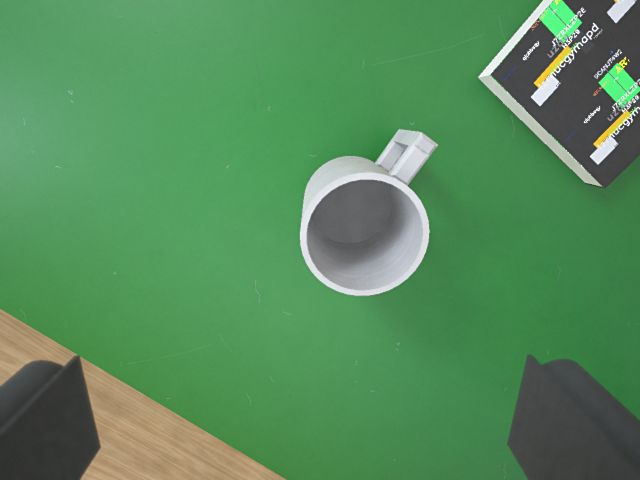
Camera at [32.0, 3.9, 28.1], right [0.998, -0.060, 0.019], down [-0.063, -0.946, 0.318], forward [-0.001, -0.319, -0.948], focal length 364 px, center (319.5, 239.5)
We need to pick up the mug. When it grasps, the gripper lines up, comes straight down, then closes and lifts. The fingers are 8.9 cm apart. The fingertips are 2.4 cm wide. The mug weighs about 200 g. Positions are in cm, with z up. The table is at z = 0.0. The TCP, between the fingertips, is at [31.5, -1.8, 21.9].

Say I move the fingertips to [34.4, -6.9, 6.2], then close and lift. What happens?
It slips out as the fingers close.

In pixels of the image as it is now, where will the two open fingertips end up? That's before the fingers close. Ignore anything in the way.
[292, 286] and [425, 286]

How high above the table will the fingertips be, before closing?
6.2 cm

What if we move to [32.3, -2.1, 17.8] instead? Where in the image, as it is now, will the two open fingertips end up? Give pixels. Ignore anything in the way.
[192, 312] and [469, 312]

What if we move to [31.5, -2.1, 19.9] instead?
[139, 358] and [474, 357]

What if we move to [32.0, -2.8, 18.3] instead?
[182, 341] and [467, 341]

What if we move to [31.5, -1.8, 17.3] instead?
[172, 298] and [442, 298]

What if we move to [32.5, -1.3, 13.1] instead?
[229, 241] and [433, 242]
